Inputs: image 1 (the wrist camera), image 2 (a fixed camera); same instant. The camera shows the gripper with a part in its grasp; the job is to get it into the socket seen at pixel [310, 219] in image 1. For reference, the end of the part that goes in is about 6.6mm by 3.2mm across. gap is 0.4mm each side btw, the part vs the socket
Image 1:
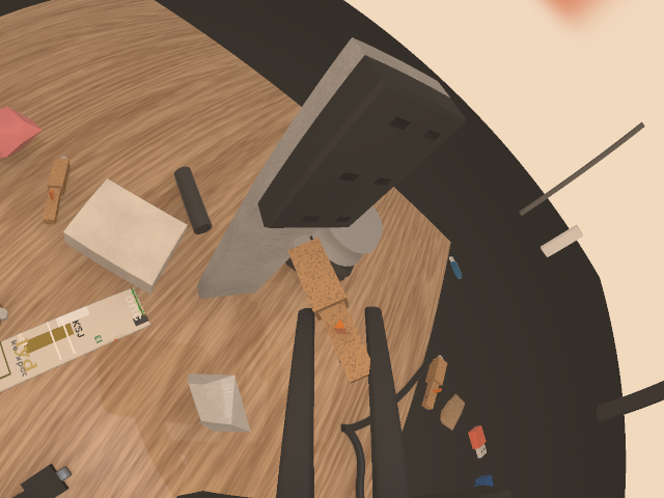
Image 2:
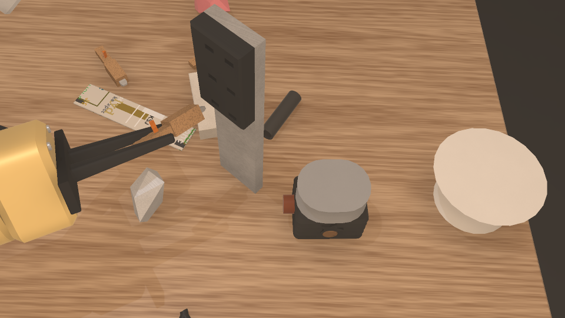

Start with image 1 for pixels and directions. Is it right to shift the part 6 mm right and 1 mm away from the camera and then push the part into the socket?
Not yet. Tilt the part's tail end 5° left and 8° away from the camera, pivoting on its tip. Turn it 38° clockwise, as seen from its tail end. Then make that move, and slide it straight in.
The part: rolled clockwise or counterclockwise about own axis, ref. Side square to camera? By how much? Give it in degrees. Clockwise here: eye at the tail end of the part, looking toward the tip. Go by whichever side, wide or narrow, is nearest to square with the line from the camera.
Hard to tell from this view: somewhere between 6° clockwise and 23° counterclockwise. I'd look again from closer, or from another side.
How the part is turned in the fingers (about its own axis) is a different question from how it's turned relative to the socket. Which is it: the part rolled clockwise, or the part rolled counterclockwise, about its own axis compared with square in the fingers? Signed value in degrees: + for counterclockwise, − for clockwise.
+5
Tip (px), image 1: (300, 237)
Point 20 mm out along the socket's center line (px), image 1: (326, 265)
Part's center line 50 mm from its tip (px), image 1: (354, 357)
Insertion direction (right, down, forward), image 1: [-0.32, -0.88, 0.34]
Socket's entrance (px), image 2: (215, 103)
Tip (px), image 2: (203, 107)
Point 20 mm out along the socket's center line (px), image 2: (193, 120)
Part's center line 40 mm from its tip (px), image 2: (158, 135)
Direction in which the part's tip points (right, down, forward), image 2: [0.67, -0.52, 0.54]
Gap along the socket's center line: 6 mm
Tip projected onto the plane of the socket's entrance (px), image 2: (210, 102)
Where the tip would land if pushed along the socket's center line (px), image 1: (295, 223)
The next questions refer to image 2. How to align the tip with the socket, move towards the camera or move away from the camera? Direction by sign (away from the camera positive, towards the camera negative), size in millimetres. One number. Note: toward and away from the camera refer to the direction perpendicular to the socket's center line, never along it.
-6
